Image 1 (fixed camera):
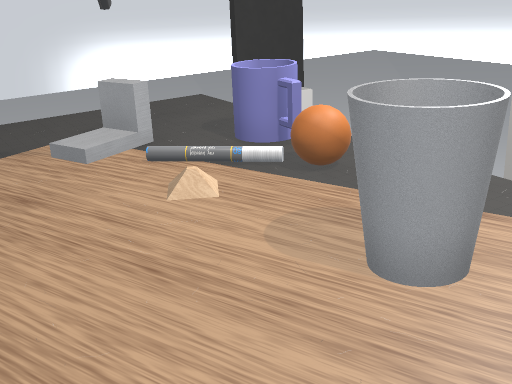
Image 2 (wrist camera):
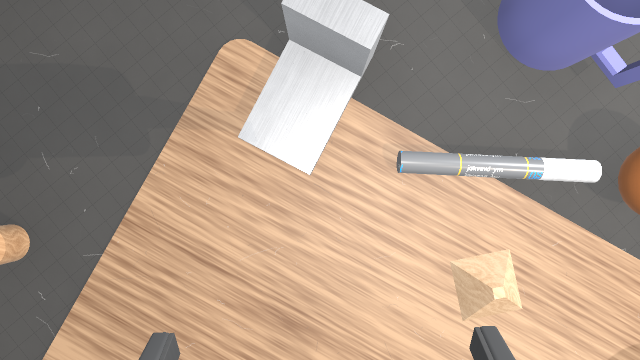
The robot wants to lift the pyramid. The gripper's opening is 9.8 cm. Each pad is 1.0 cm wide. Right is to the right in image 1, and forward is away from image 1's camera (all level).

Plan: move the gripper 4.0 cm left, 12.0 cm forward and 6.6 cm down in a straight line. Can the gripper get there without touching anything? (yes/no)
yes
